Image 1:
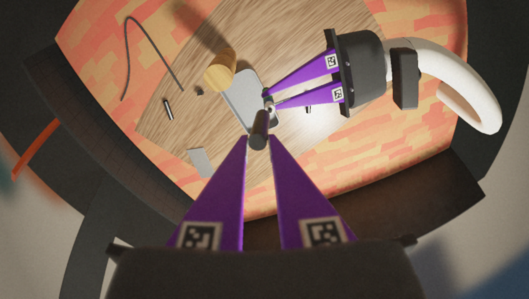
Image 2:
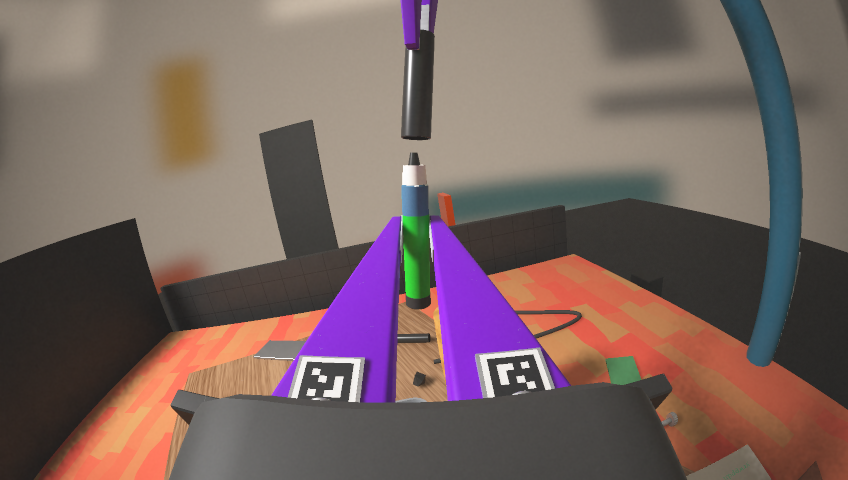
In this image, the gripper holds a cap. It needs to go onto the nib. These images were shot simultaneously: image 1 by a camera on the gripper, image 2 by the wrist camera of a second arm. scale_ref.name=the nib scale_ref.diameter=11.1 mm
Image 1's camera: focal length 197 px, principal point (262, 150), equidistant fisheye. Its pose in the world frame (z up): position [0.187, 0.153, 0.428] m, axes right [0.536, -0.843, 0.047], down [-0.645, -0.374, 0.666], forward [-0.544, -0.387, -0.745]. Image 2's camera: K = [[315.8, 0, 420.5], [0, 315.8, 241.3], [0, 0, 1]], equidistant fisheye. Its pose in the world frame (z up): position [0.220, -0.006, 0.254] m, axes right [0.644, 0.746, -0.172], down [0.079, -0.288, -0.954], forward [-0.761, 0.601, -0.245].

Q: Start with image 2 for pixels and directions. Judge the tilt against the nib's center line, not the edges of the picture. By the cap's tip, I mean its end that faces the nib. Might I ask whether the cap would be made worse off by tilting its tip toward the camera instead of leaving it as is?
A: Yes
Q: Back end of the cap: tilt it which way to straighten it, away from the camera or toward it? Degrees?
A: Toward the camera, 5°
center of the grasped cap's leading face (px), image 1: (262, 115)
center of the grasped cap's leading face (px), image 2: (415, 138)
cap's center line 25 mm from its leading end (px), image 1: (260, 126)
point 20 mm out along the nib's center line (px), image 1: (272, 120)
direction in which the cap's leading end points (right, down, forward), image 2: [-0.04, 0.98, 0.18]
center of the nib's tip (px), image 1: (270, 111)
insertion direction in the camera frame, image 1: [-0.03, -0.55, 0.84]
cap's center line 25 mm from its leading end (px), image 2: (418, 87)
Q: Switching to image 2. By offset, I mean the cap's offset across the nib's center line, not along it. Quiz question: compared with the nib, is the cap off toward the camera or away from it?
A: Away from it
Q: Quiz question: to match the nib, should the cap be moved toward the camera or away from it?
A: Toward it
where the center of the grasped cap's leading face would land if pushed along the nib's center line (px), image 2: (416, 152)
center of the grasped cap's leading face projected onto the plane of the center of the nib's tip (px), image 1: (262, 113)
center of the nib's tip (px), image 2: (413, 152)
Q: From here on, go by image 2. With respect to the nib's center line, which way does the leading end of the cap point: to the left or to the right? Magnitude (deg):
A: 4 degrees left
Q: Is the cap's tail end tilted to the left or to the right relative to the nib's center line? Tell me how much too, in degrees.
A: 4 degrees right
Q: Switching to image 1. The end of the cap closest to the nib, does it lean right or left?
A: It leans right.
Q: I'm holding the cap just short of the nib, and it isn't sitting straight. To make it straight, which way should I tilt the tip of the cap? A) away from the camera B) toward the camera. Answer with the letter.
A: B
